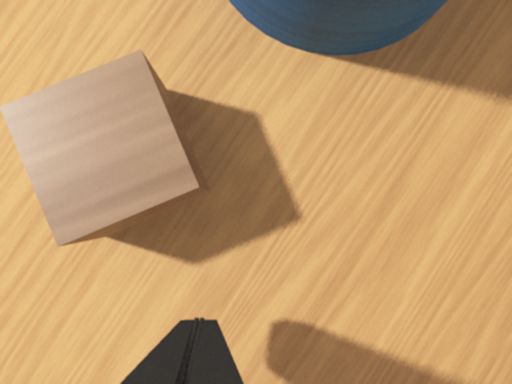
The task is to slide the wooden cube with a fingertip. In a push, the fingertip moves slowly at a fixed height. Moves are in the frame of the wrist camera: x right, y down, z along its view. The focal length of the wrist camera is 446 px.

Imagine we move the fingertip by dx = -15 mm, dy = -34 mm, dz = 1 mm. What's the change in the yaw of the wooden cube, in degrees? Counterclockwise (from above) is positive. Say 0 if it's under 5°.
0

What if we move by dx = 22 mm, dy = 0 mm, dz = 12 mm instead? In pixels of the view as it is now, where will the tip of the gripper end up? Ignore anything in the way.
(291, 329)
